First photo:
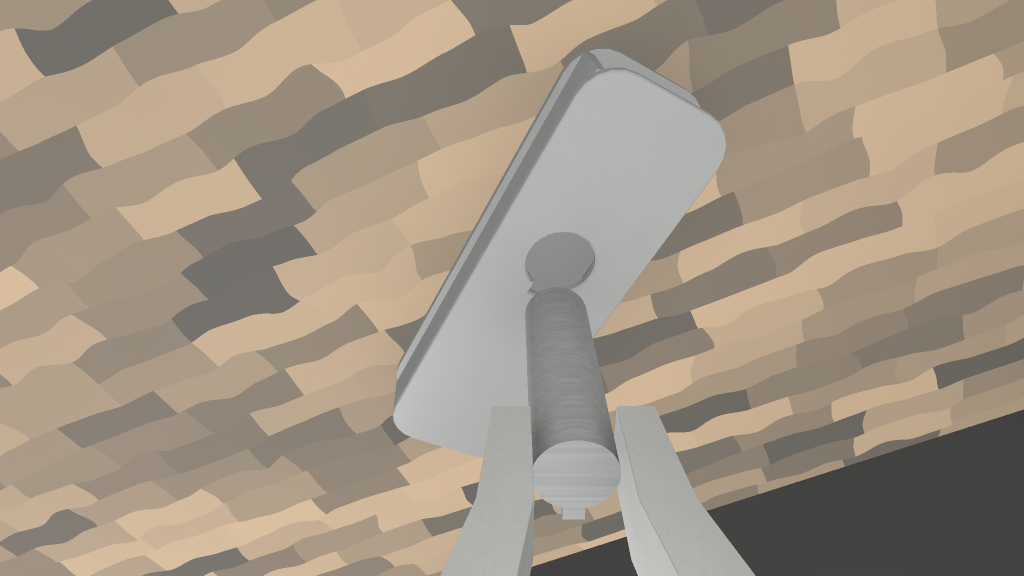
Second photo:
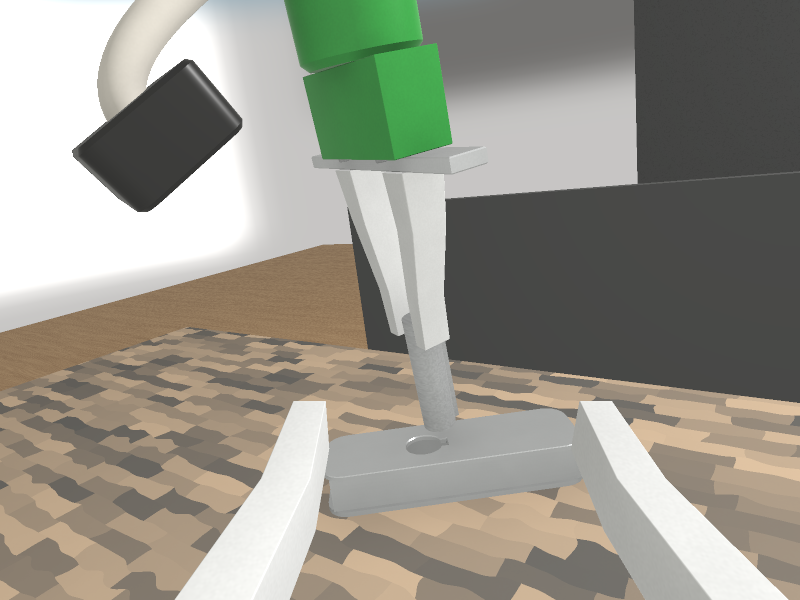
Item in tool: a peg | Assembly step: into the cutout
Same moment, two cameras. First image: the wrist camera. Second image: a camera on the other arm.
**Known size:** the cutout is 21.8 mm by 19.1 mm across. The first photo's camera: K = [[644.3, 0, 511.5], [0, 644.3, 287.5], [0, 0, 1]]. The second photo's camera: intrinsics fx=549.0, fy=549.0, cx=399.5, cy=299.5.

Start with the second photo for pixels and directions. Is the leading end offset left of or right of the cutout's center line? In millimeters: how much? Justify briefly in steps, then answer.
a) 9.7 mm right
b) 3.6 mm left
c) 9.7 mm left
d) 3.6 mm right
Leading end at (439, 422), cutout at (423, 444)
Gap along the axis ≈ 10.0 mm
Pushed straight in, it lands at (441, 439)
Its miss has a component of 18.5 px right
Scale that way ≈ 1.9 px/mm
Offset = 18.5 / 1.9 = 9.7 mm
Final answer: a
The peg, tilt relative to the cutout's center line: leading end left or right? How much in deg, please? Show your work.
Leading end at (439, 422)
30 mm back along its center line: (429, 373)
If it were straight, that would be at (433, 369)
The difference has a component of 4.3 px left
At about 1.97 px/mm, that's 4.3 / 1.97 = 2.2 mm
Its tail end leans asin(2.2 / 30) = 4° that way, so its leading end points right
Final answer: 4° right
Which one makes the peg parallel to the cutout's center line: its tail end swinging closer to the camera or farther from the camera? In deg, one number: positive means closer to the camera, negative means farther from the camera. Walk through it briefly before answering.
Leading end at (439, 422)
30 mm back along its center line: (429, 373)
If it were straight, that would be at (433, 369)
The difference has a component of 2.9 px closer to the camera
At about 0.73 px/mm, that's 2.9 / 0.73 = 4.0 mm
Its tail end leans asin(4.0 / 30) = 8° that way, so its leading end points farther from the camera
Final answer: -8
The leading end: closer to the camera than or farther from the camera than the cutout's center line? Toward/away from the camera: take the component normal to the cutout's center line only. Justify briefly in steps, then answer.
The second photo: leading end at (439, 422), cutout at (423, 444)
The first photo: leading end at (555, 314), cutout at (561, 263)
Let g be the gap along the axis, d the offset away from the second photo's camera, and s the offset to the right in the second photo
s ≈ 9.8 mm
In the second photo it looks 10.1 mm out along the axis: 0.88 g + 0.48 d - 0.01 s = 10.1
In the first photo it looks -4.9 mm across the axis (right is positive): 0.7 d - 0.72 s = -4.9
Solving: g = 9.9 mm, d = 3.1 mm
Final answer: Farther
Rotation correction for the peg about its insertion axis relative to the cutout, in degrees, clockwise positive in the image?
+28
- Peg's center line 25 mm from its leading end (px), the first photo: (562, 366)
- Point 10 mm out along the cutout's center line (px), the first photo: (566, 284)
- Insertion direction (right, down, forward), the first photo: [-0.08, -0.56, 0.82]
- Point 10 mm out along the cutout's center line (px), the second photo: (421, 427)
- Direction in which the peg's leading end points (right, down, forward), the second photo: [0.19, 0.91, 0.36]
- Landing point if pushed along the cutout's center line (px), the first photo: (551, 293)
